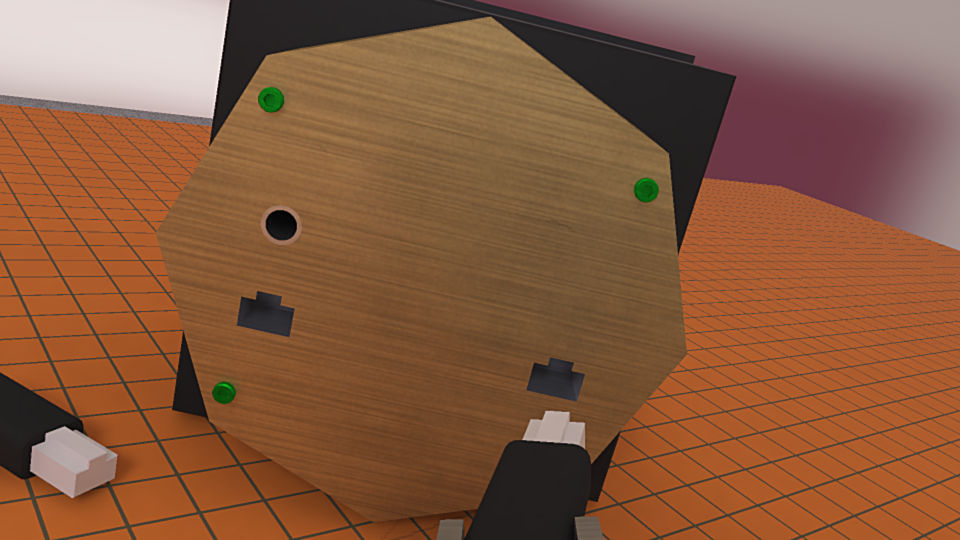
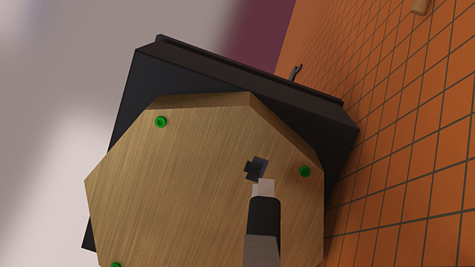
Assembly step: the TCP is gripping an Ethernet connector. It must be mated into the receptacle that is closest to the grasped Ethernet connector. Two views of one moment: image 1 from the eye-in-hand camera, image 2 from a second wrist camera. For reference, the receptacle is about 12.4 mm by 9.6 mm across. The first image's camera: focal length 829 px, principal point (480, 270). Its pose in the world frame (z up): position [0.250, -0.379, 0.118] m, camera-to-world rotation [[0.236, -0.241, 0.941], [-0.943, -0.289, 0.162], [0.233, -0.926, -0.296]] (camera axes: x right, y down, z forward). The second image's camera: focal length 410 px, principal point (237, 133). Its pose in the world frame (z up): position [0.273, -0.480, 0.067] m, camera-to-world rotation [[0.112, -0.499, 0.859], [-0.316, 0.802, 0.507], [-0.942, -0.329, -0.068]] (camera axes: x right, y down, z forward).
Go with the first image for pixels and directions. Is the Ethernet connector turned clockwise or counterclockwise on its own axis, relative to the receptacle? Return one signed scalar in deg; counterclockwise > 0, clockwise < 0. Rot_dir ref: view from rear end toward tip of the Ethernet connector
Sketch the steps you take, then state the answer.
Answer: Across its tip, its midline runs from (531, 432) to (585, 436)
Matched to the receptacle, that would run from (532, 426) to (584, 443)
So it's rolled about 16° counterclockwise
So: 16

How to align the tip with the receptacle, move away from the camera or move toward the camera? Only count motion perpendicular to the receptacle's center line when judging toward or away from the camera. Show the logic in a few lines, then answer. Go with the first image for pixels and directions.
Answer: The first image: tip at (558, 434), receptacle at (555, 382)
The second image: tip at (265, 189), receptacle at (257, 169)
Let g be the gap along the axis, d the offset away from the first image's camera, and s the offset to the right in the first image
s ≈ -1.4 mm
In the first image it looks 11.1 mm out along the axis: 0.43 g + 0.9 d + 0.01 s = 11.1
In the second image it looks 3.3 mm across the axis (right is positive): 1.0 d - 0.04 s = 3.3
Solving: g = 19.1 mm, d = 3.2 mm
So: Toward

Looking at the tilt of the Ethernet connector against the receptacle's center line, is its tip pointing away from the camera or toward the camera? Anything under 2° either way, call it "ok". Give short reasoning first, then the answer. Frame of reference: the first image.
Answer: Tip at (558, 434)
30 mm back along its center line: (534, 508)
If it were straight, that would be at (571, 516)
The difference has a component of 11.0 px toward the camera
At about 4.8 px/mm, that's 11.0 / 4.8 = 2.3 mm
Its rear end leans asin(2.3 / 30) = 4° that way, so its tip points away from the camera
So: Away

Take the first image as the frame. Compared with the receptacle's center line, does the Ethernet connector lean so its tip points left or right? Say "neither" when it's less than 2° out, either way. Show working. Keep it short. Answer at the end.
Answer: Tip at (558, 434)
30 mm back along its center line: (534, 508)
If it were straight, that would be at (571, 516)
The difference has a component of 35.0 px left
At about 5.55 px/mm, that's 35.0 / 5.55 = 6.3 mm
Its rear end leans asin(6.3 / 30) = 12° that way, so its tip points right
So: Right
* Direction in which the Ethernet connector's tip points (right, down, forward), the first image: [0.23, -0.26, 0.94]
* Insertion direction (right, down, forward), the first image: [0.01, -0.30, 0.95]
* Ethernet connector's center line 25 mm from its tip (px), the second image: (262, 230)
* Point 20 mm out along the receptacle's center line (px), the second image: (257, 188)
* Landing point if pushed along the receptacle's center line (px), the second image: (264, 172)
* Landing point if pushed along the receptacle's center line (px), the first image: (551, 395)

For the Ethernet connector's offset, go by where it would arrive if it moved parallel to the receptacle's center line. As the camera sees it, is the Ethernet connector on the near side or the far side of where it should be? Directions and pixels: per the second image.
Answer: the far side

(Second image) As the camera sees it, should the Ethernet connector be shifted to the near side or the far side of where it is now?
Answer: the near side
